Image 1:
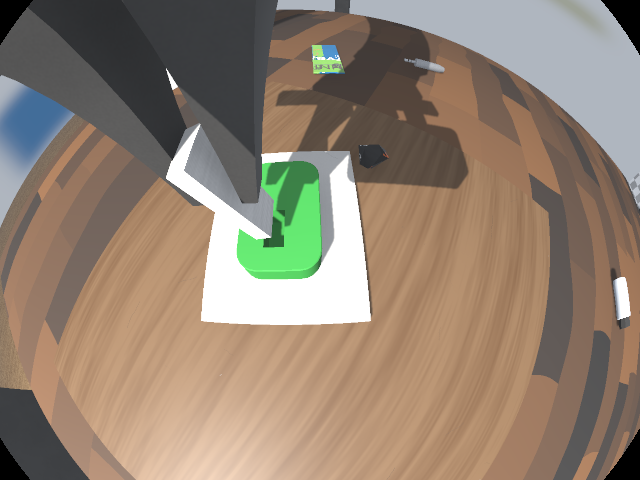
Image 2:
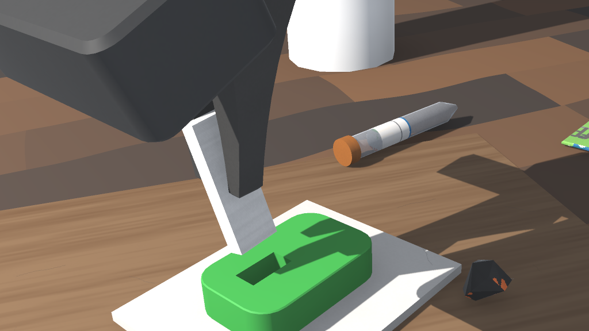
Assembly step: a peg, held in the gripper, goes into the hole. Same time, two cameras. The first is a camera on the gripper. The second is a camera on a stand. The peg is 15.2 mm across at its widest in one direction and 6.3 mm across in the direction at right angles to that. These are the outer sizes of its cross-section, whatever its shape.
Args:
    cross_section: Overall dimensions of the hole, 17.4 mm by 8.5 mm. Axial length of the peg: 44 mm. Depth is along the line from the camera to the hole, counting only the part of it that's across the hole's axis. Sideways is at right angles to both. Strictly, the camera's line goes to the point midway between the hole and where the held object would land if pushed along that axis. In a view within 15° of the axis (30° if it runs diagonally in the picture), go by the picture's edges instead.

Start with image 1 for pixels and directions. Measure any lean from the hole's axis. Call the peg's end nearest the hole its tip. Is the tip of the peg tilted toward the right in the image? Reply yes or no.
yes
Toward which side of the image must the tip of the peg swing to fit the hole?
Left
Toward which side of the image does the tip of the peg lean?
Right
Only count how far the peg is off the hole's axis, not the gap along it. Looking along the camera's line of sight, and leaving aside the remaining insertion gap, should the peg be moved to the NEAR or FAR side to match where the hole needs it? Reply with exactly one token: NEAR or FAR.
FAR
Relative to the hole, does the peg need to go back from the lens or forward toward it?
Back from the lens, 1 mm.
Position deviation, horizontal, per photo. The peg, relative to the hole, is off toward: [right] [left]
Left
